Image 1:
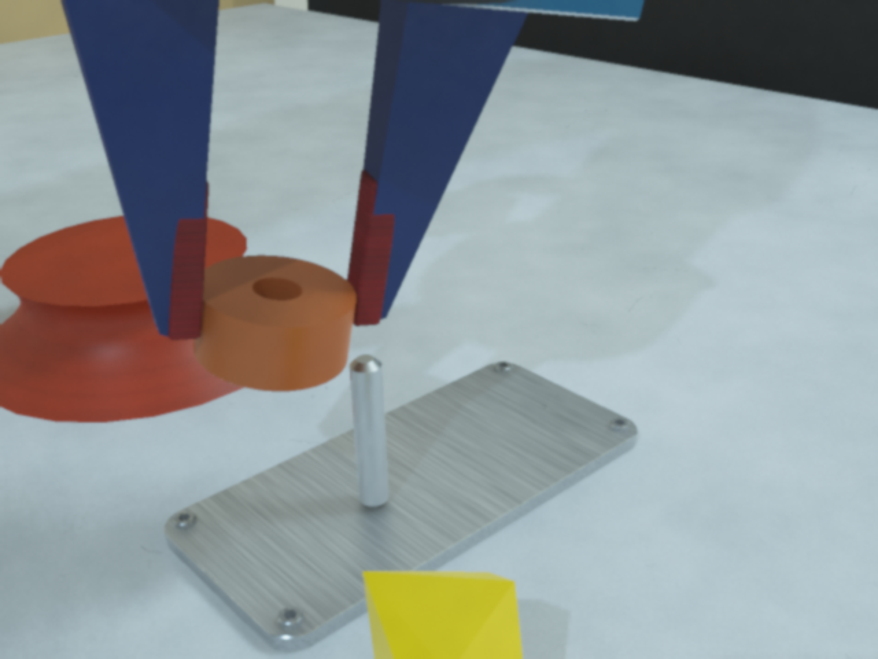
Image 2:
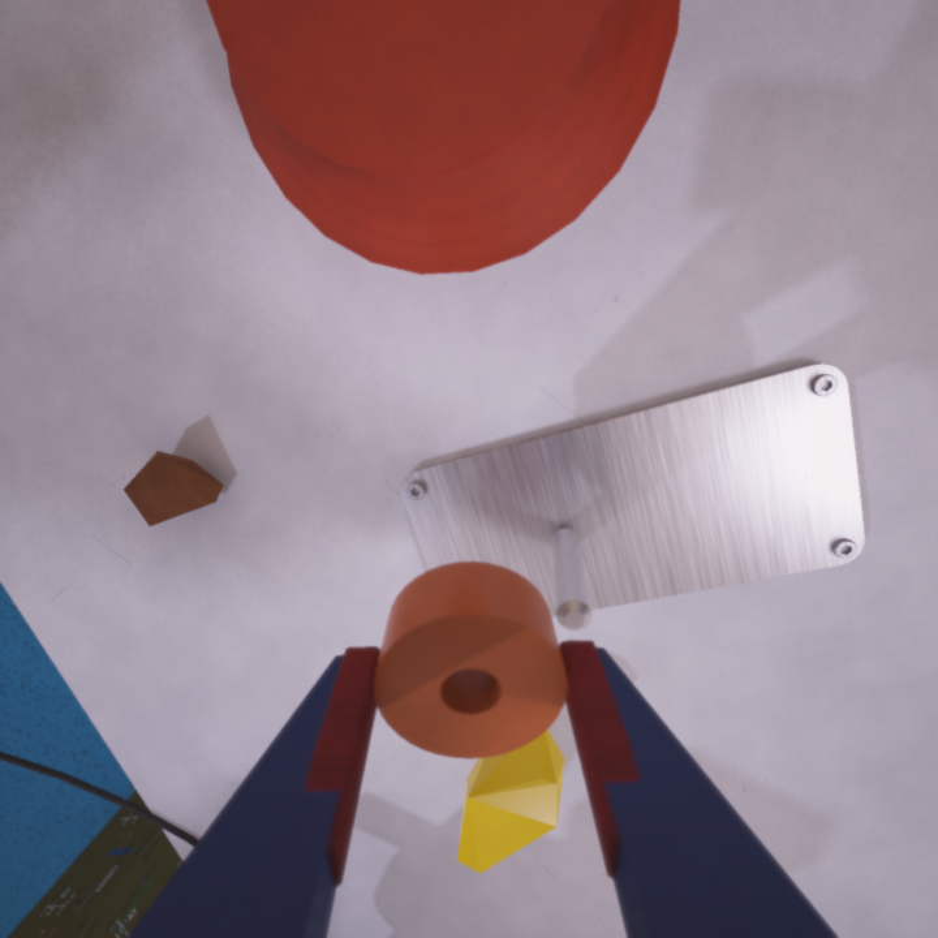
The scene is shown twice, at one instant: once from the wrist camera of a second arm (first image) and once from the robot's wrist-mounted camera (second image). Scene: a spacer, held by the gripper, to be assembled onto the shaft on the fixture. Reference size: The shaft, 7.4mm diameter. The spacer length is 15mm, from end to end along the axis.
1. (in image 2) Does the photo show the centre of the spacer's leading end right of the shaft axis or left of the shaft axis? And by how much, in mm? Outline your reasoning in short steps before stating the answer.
Leading end at (469, 630), shaft at (574, 620)
Gap along the axis ≈ 6.8 mm
Pushed straight on, it lands at (474, 610)
Its miss has a component of 100.6 px left
Scale that way ≈ 4.8 px/mm
Offset = 100.6 / 4.8 = 21.0 mm
Answer: left, 21.0 mm
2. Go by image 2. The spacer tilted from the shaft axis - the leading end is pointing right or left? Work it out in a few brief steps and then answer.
Leading end at (469, 630)
10 mm back along its center line: (470, 669)
If it were straight, that would be at (461, 664)
The difference has a component of 8.9 px right
At about 5.54 px/mm, that's 8.9 / 5.54 = 1.6 mm
Its tail end leans asin(1.6 / 10) = 9° that way, so its leading end points left
Answer: left
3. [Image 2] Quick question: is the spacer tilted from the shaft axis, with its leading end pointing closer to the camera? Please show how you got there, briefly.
Leading end at (469, 630)
10 mm back along its center line: (470, 669)
If it were straight, that would be at (461, 664)
The difference has a component of 4.0 px farther from the camera
At about 4.62 px/mm, that's 4.0 / 4.62 = 0.9 mm
Its tail end leans asin(0.9 / 10) = 5° that way, so its leading end points closer to the camera
Answer: yes
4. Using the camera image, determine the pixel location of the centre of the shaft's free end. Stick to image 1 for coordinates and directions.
(365, 358)
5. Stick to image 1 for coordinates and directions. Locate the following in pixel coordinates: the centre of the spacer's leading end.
(271, 351)
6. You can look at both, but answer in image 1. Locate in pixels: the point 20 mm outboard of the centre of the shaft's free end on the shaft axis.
(359, 277)
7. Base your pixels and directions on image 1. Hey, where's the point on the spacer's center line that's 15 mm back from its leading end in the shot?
(277, 288)
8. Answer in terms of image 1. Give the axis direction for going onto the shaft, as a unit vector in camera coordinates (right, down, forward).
[0.02, 0.89, 0.45]
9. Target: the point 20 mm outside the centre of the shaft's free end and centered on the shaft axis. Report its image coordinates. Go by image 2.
(582, 691)
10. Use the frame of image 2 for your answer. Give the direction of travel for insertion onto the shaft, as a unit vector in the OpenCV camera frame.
[0.15, -0.29, 0.95]
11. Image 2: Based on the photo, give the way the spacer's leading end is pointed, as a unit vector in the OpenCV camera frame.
[-0.01, -0.38, 0.93]
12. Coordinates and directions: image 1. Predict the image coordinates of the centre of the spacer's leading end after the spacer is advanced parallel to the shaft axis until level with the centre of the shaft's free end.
(274, 378)
